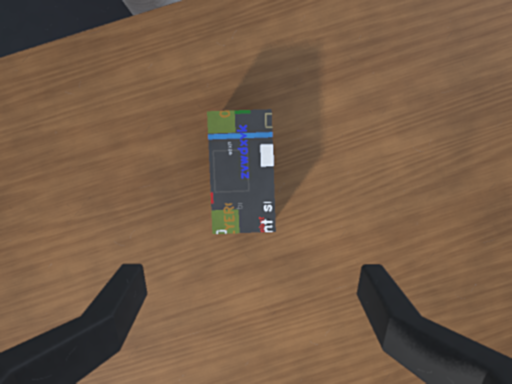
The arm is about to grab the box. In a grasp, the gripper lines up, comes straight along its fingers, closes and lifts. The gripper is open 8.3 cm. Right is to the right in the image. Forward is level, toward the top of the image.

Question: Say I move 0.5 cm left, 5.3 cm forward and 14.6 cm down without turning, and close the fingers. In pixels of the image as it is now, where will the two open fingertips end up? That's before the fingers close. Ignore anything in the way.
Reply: [200, 163] and [294, 163]

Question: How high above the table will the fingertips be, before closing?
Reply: 2.3 cm

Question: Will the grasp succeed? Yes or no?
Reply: Yes
